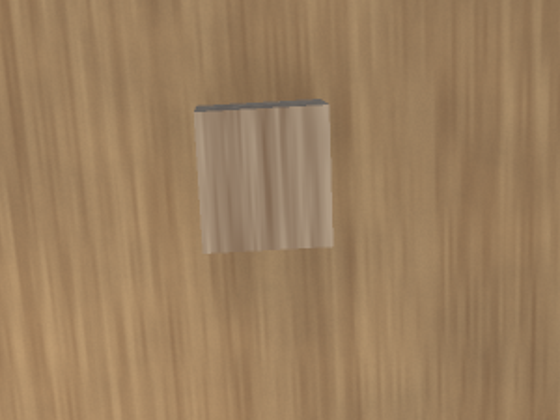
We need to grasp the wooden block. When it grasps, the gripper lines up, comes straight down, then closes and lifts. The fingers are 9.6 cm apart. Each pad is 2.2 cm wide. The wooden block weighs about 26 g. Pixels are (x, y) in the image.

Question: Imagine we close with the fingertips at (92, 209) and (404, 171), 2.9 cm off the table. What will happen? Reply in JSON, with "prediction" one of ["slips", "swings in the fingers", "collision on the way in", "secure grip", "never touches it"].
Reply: {"prediction": "never touches it"}
